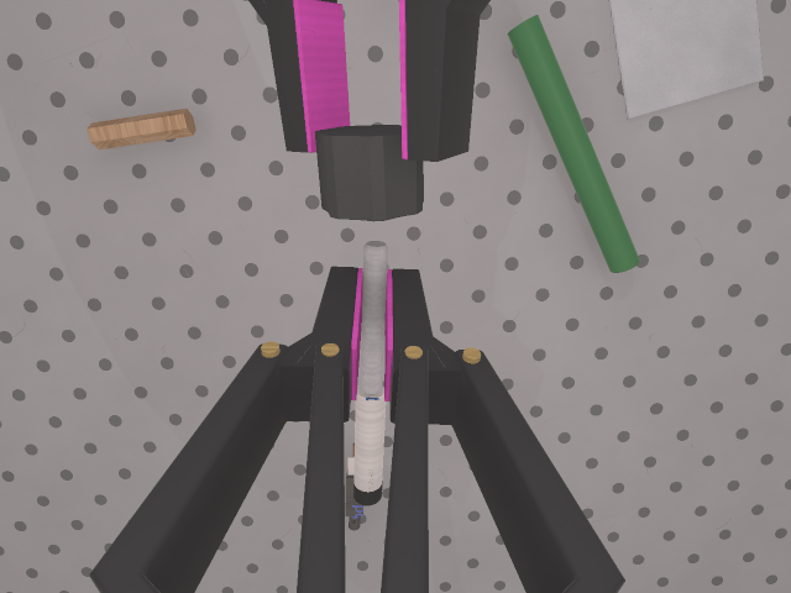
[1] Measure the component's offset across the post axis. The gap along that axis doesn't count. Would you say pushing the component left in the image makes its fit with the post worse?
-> Yes
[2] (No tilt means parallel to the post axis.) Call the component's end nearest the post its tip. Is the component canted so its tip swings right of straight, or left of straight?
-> Right
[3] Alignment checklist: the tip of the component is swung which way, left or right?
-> right
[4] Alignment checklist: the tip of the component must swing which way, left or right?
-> left
